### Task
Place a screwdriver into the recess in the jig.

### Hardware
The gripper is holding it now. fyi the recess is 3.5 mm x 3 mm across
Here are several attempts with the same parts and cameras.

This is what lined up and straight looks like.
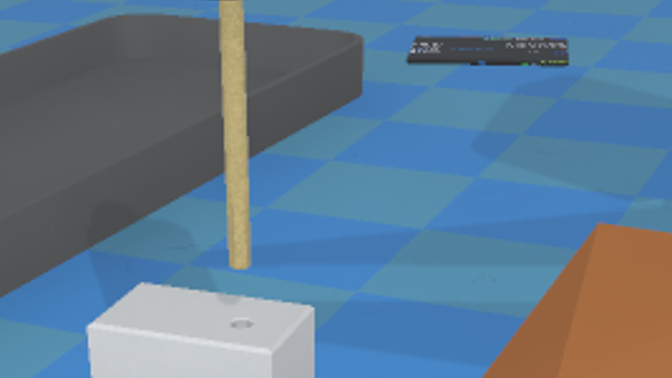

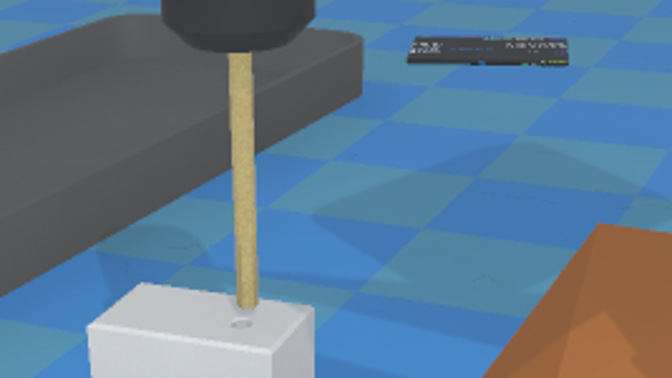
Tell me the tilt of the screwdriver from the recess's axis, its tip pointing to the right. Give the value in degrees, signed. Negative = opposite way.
0
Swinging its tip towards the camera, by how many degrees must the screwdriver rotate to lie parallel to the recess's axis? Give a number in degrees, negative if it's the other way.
0
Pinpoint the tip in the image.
[247, 305]
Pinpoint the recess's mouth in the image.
[242, 323]
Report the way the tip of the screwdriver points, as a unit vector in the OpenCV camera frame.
[0.03, 0.88, 0.47]

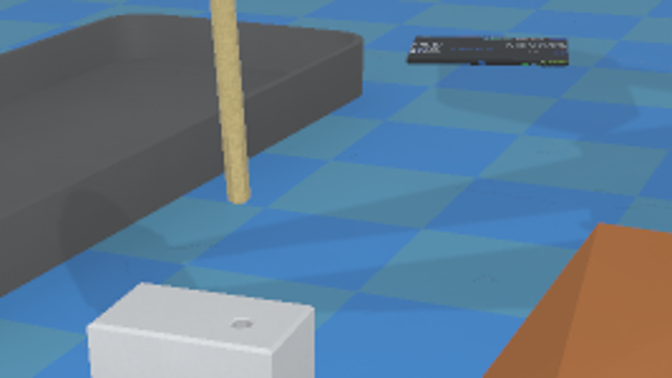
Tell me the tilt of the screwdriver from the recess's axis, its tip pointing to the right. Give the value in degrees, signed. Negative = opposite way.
3
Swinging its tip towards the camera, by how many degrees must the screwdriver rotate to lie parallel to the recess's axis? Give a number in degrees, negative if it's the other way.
7
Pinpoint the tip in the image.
[239, 199]
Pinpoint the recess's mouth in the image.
[242, 323]
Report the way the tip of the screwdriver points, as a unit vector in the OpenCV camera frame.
[0.07, 0.81, 0.58]

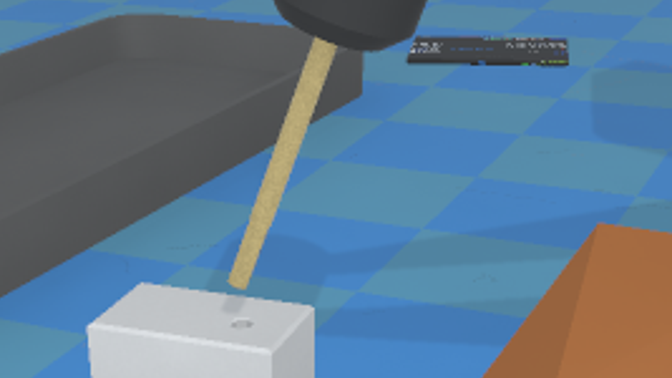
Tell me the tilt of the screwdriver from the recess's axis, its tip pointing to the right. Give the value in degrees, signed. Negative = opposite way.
-20
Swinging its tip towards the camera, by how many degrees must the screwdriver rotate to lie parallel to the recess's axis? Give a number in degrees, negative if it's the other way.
4
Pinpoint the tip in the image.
[237, 284]
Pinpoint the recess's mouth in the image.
[242, 323]
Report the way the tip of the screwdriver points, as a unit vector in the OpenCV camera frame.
[-0.32, 0.81, 0.49]

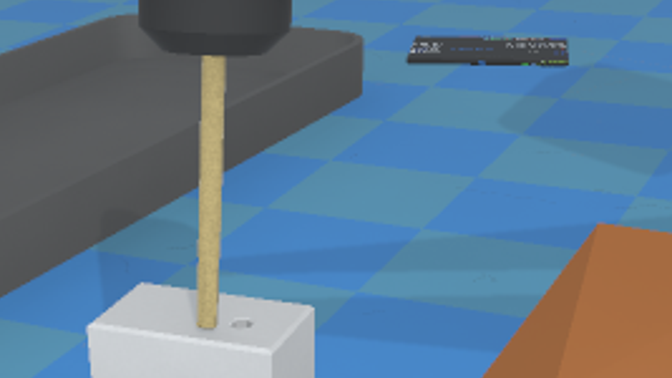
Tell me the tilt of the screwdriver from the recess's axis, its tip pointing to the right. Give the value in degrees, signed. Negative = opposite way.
-4
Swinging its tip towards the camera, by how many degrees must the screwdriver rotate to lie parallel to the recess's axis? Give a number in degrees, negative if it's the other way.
-8
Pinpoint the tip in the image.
[207, 326]
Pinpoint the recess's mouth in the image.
[242, 323]
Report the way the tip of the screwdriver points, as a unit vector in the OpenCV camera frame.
[-0.03, 0.94, 0.34]

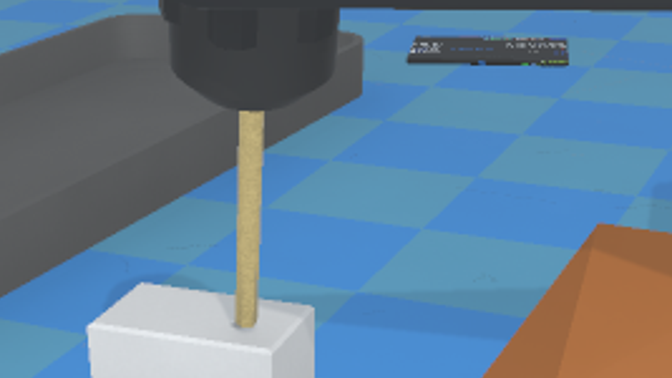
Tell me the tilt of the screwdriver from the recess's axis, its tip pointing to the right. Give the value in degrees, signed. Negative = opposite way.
-3
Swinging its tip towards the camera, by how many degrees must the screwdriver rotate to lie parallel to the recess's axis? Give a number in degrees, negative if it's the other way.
15
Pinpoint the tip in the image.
[246, 322]
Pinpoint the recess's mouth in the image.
[242, 323]
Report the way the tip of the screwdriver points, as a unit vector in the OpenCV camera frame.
[-0.02, 0.73, 0.68]
